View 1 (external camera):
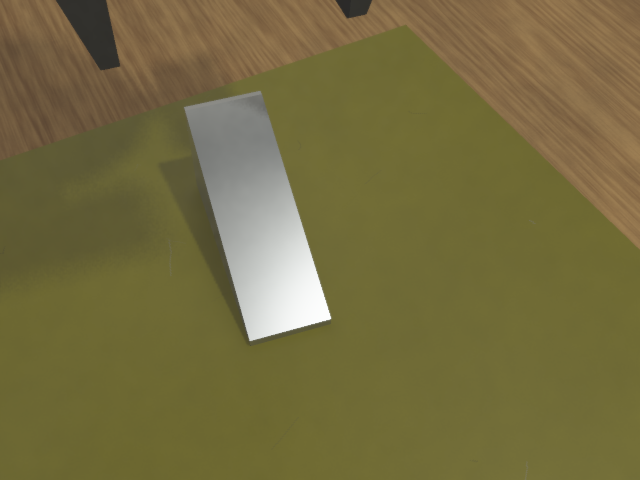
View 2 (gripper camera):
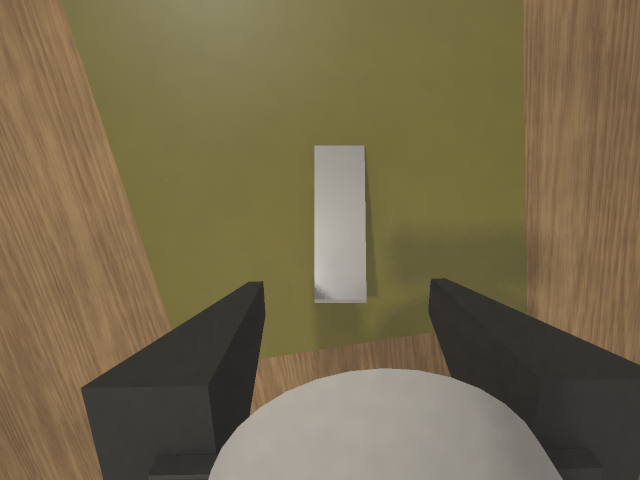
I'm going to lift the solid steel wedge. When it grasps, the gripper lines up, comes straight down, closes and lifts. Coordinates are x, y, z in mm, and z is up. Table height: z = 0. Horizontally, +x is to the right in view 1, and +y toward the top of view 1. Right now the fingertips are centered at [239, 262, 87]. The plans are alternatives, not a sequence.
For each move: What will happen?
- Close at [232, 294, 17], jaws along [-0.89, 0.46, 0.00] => It slips out as the fingers close.
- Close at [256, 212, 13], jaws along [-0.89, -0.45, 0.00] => The fingers miss it, and close on air.
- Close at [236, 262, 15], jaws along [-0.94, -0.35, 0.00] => It's held firmly, and lifts cleanly.
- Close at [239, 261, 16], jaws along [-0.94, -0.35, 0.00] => It's held firmly, and lifts cleanly.
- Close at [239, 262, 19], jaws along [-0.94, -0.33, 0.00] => It's held firmly, and lifts cleanly.
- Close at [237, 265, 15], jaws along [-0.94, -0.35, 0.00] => It's held firmly, and lifts cleanly.
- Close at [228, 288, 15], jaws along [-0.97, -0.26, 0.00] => It's held firmly, and lifts cleanly.
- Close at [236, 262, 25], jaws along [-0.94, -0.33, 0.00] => It's held firmly, and lifts cleanly.
